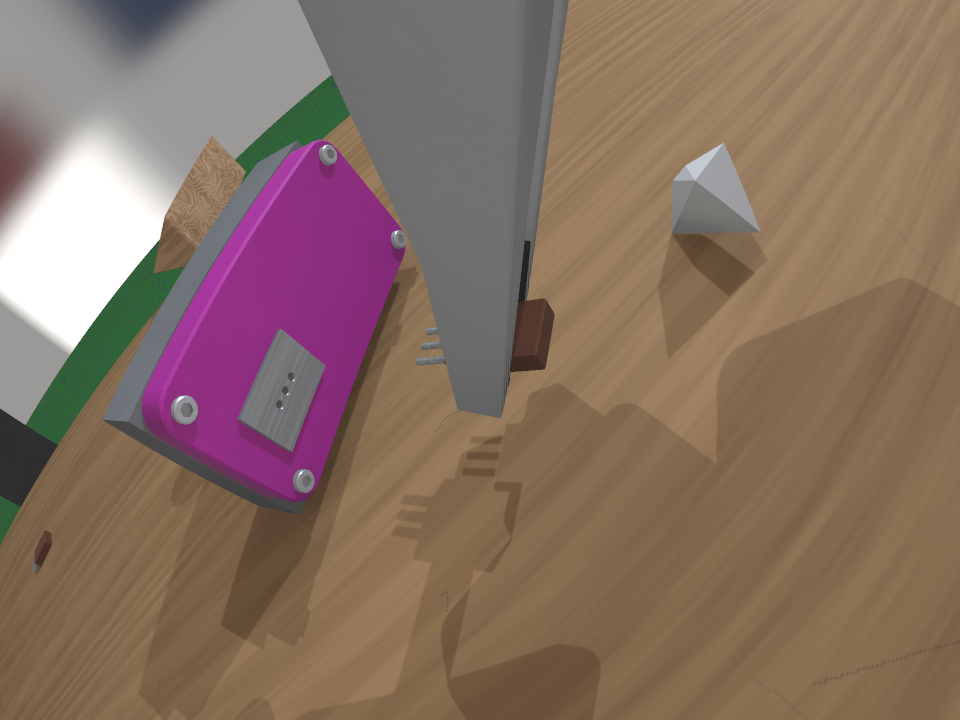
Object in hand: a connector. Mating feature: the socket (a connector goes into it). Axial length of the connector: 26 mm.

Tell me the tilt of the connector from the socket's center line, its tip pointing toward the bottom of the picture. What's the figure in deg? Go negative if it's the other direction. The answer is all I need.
0
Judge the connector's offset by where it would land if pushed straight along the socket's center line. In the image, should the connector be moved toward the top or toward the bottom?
Bottom
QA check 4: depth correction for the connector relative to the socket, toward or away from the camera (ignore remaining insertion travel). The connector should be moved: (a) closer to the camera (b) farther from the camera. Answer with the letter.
a
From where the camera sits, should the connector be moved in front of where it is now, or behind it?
in front
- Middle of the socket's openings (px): (285, 390)
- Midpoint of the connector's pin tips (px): (422, 346)
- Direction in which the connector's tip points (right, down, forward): [-0.86, 0.08, 0.50]
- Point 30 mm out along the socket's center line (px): (388, 384)
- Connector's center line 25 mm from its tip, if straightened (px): (543, 333)
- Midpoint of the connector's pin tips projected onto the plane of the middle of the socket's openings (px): (314, 359)
